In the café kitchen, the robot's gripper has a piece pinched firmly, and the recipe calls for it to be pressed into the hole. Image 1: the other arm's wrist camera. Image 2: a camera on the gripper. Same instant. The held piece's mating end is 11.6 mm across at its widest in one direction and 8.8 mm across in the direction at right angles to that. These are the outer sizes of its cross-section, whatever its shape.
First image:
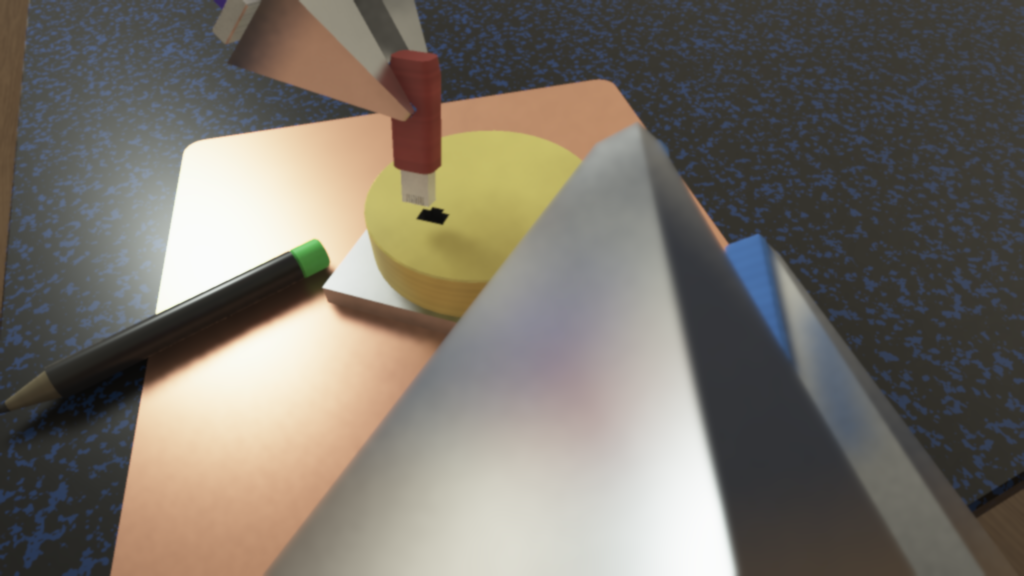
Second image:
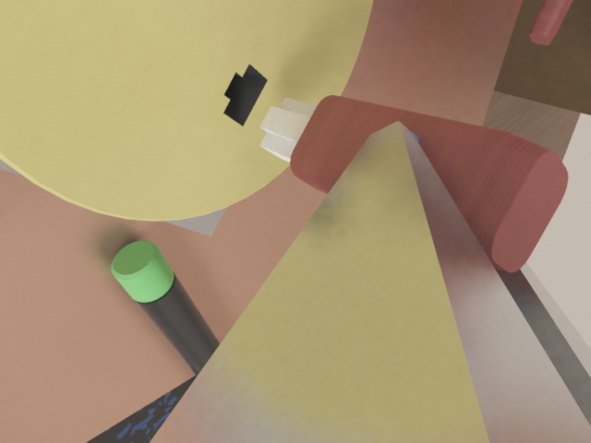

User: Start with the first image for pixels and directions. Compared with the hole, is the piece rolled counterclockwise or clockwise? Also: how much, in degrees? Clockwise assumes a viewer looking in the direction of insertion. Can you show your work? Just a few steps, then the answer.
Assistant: Across its tip, its midline runs from (405, 198) to (432, 204)
Matched to the hole, that would run from (405, 198) to (432, 204)
So it's rolled about 0°
Final answer: 0°
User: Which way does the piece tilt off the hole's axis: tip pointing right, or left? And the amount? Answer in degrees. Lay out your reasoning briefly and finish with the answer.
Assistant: Tip at (419, 201)
50 mm back along its center line: (414, 74)
If it were straight, that would be at (399, 87)
The difference has a component of 16.9 px right
At about 2.88 px/mm, that's 16.9 / 2.88 = 5.9 mm
Its rear end leans asin(5.9 / 50) = 7° that way, so its tip points left
Final answer: Left, 7°
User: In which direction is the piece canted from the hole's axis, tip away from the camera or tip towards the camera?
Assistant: Towards
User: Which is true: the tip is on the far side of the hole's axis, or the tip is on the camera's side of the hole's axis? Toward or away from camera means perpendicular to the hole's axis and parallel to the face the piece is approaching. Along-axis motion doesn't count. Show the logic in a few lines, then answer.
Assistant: The first image: tip at (419, 201), hole at (432, 216)
The second image: tip at (282, 128), hole at (246, 96)
Let g be the gap along the axis, d the offset away from the first image's camera, and s the offset to the right in the first image
s ≈ -4.5 mm
In the first image it looks 6.8 mm out along the axis: 0.77 g + 0.64 d + 0.01 s = 6.8
In the second image it looks 9.7 mm out along the axis: 0.69 g - 0.69 d - 0.23 s = 9.7
Solving: g = 10.6 mm, d = -2.0 mm
Final answer: Camera's side
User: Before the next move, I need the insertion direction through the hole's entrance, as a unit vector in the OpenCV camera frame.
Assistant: [0.03, 0.69, 0.73]
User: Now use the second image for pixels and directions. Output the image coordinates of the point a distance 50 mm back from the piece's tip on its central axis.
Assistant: (485, 198)
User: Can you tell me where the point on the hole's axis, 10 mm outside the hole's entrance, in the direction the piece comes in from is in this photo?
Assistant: (276, 108)
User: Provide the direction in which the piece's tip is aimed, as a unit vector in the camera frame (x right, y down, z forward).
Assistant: [-0.57, -0.34, 0.74]
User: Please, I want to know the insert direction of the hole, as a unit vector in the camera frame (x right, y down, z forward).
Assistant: [-0.71, -0.41, 0.57]
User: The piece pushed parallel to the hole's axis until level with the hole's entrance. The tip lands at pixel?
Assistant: (250, 115)
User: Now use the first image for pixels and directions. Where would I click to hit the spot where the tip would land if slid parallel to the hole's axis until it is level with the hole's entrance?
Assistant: (422, 221)
